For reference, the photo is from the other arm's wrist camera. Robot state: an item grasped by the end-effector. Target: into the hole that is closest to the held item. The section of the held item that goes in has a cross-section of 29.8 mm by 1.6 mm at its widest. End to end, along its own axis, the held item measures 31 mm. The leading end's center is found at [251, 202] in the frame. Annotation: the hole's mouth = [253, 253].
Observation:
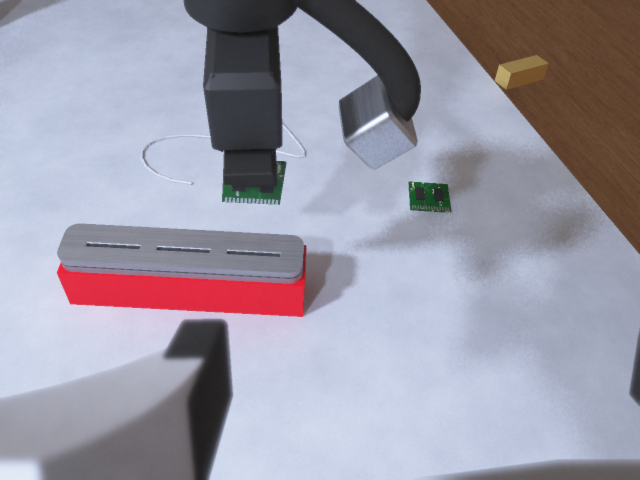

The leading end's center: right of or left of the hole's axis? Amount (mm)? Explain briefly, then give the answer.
Leading end at [251, 202], hole at [253, 253]
Gap along the axis ≈ 43.7 mm
Pushed straight in, it lands at [255, 253]
Its miss has a component of 1.8 px right
Scale that way ≈ 1.75 px/mm
Offset = 1.8 / 1.75 = 1.0 mm
Answer: 1.0 mm right
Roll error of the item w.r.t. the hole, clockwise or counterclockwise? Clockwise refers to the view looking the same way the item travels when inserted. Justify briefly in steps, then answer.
Across its leading end, its midline runs from [221, 201] to [279, 203]
Matched to the hole, that would run from [222, 198] to [279, 206]
So it's rolled about 7° counterclockwise
Answer: Counterclockwise
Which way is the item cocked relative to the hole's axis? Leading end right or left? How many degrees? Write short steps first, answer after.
Leading end at [251, 202]
10 mm back along its center line: [252, 189]
If it were straight, that would be at [249, 189]
The difference has a component of 2.4 px right
At about 2.0 px/mm, that's 2.4 / 2.0 = 1.2 mm
Its back end leans asin(1.2 / 10) = 7° that way, so its leading end points left
Answer: 7° left
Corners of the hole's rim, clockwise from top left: [227, 250], [280, 253], [279, 256], [226, 253]
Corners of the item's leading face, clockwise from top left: [221, 199], [279, 202], [279, 205], [221, 202]
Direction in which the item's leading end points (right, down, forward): [-0.16, 0.60, 0.78]
